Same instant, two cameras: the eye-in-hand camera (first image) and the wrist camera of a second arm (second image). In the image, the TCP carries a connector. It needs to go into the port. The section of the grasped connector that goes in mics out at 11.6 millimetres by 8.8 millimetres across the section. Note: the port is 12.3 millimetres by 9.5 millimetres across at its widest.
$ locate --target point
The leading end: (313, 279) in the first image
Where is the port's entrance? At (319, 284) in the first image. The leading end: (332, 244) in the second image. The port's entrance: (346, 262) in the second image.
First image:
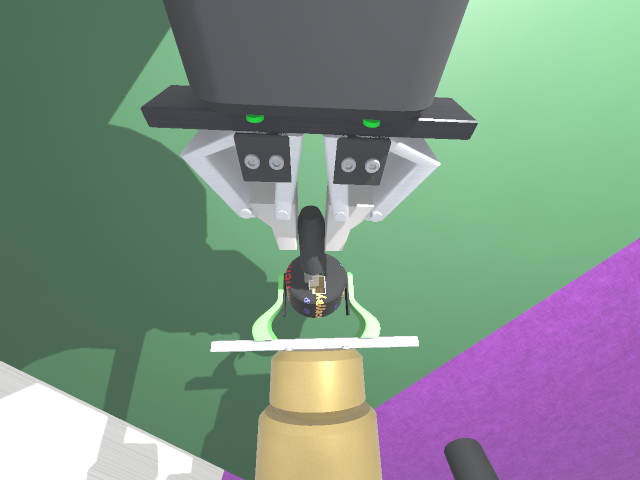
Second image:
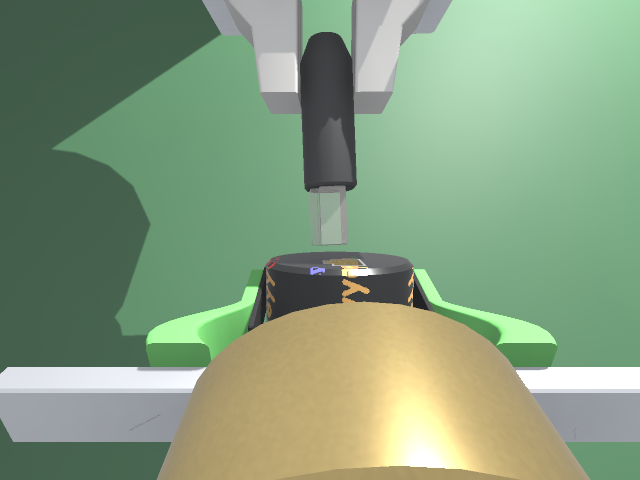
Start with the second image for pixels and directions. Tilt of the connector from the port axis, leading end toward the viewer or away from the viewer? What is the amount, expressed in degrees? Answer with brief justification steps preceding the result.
If it were straight, the connector would be seen about 85° from end-on
It's seen about 89° from end-on
Its tail end leans 89 - 85 = 4° away from the viewer, so its leading end points toward the viewer
=> Toward, 4 degrees
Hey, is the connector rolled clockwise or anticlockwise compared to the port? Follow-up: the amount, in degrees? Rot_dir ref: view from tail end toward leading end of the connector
Anticlockwise, 4 degrees
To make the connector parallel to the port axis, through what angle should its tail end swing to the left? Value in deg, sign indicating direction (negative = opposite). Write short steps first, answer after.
Leading end at (332, 244)
50 mm back along its center line: (325, 58)
If it were straight, that would be at (333, 51)
The difference has a component of 8.2 px to the left
At about 3.81 px/mm, that's 8.2 / 3.81 = 2.2 mm
Its tail end leans asin(2.2 / 50) = 3° that way, so its leading end points to the right
=> -3
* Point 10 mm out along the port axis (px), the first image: (319, 276)
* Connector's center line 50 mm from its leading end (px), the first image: (310, 218)
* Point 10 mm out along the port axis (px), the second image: (347, 224)
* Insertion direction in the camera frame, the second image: [0.00, 1.00, 0.08]
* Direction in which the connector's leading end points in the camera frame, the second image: [0.04, 1.00, 0.01]
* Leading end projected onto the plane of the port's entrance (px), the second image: (332, 261)
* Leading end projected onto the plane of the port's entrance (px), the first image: (313, 283)
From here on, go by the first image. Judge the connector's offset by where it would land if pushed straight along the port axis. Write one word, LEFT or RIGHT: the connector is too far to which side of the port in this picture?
LEFT
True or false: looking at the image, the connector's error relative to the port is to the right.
False
